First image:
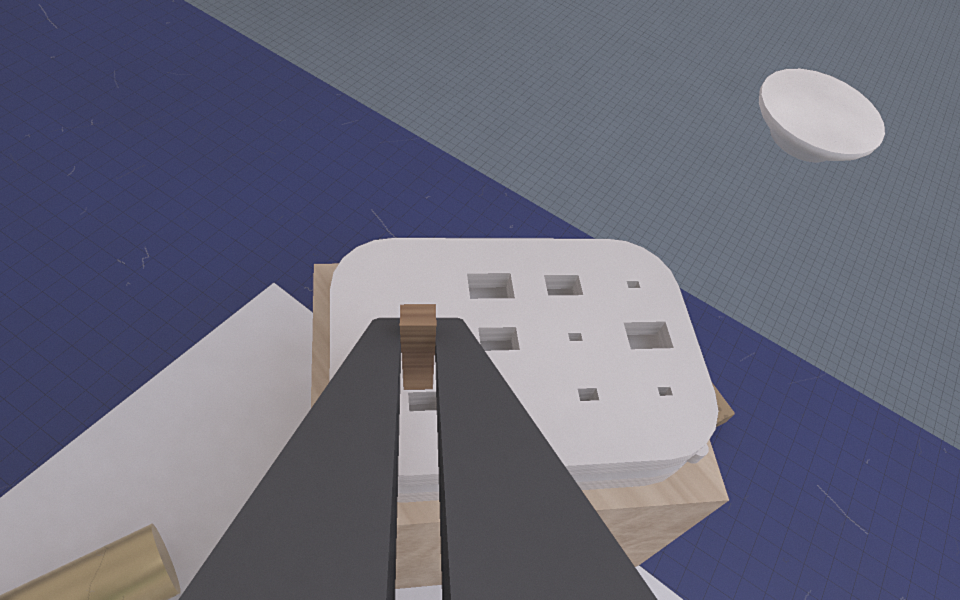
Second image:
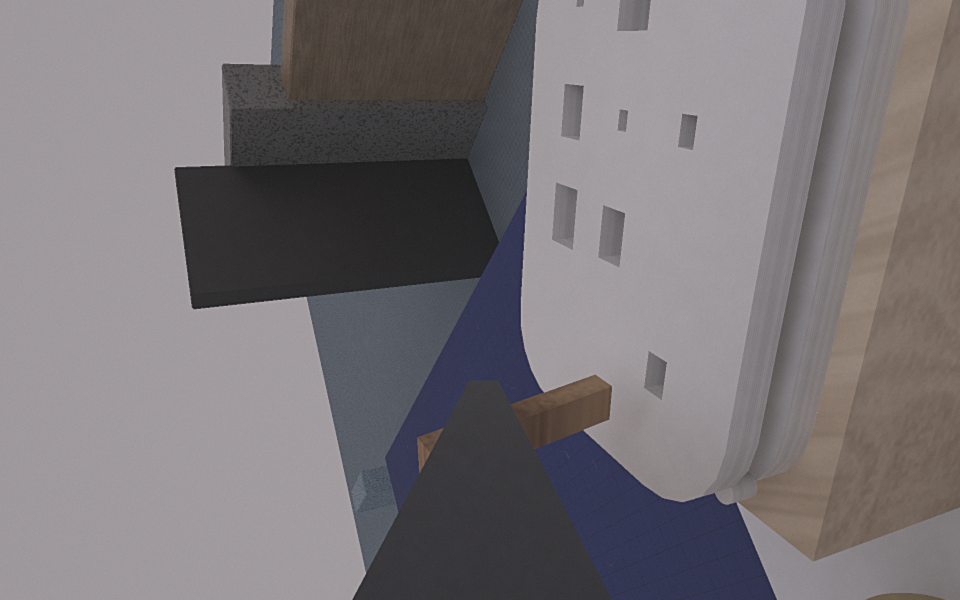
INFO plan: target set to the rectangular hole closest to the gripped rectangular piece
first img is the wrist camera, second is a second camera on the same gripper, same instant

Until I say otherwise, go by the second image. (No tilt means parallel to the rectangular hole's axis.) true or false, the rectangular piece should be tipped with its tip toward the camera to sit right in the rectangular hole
true
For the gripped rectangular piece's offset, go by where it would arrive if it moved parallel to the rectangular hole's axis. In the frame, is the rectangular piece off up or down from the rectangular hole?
down
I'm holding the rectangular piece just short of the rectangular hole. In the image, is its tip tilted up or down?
Up
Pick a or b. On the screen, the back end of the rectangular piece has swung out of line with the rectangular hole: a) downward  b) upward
a
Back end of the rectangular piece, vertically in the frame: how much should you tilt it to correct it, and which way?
7°, up
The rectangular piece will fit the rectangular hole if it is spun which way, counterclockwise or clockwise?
counterclockwise
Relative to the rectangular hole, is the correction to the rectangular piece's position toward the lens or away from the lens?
Toward the lens
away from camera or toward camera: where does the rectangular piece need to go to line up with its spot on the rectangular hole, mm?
toward camera, 1.2 mm
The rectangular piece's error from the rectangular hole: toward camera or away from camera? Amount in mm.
Away from camera, 1.2 mm.
